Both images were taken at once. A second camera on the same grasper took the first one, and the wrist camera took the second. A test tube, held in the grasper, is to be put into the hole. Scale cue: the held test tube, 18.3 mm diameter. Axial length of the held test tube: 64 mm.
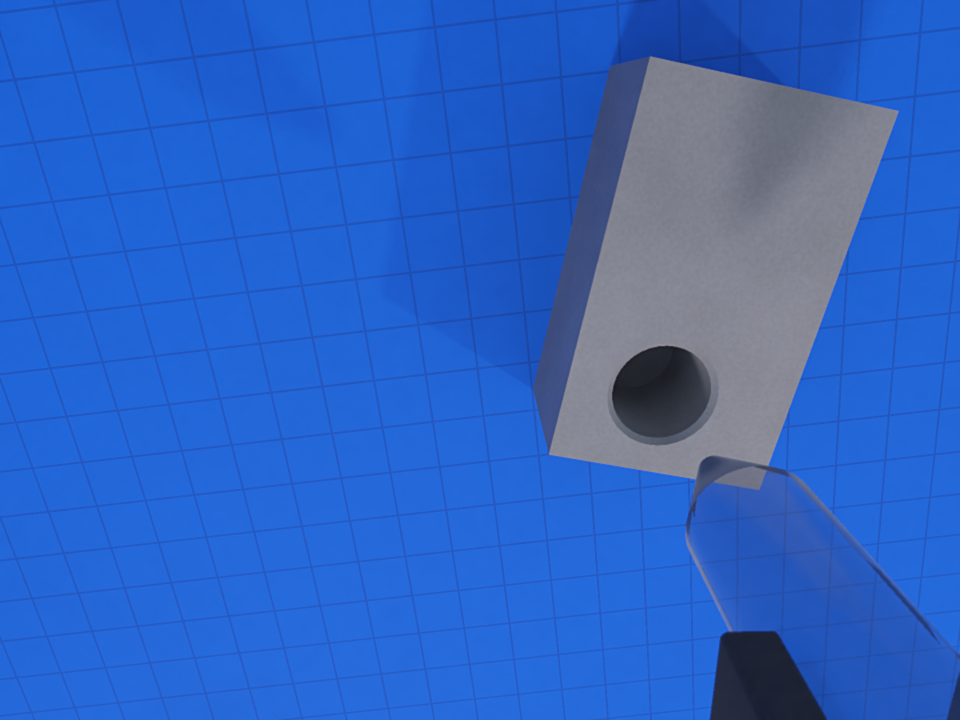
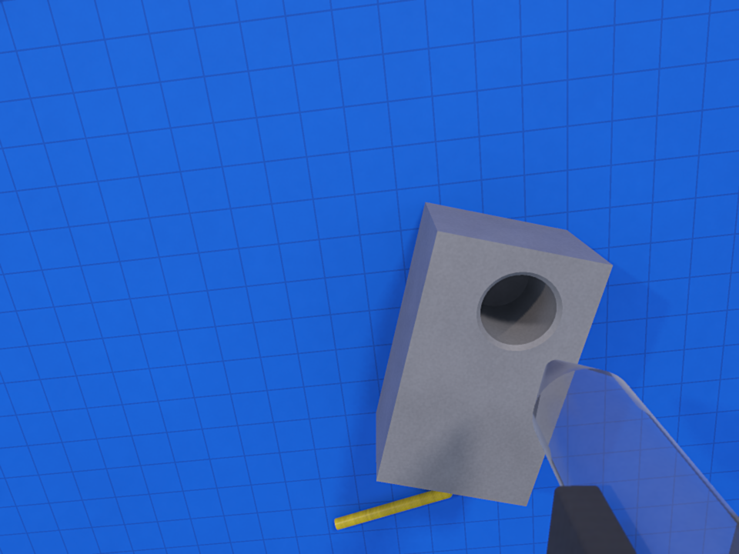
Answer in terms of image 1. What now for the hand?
It's lined up and straight, so slide it straight in.
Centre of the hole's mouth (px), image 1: (663, 394)
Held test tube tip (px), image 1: (712, 468)
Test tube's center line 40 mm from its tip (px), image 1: (835, 647)
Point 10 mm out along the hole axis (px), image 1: (677, 415)
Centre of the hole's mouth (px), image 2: (519, 312)
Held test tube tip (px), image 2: (555, 369)
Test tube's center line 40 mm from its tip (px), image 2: (643, 508)
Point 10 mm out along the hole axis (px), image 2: (529, 328)
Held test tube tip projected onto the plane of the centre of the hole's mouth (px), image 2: (519, 312)
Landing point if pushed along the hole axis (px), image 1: (662, 394)
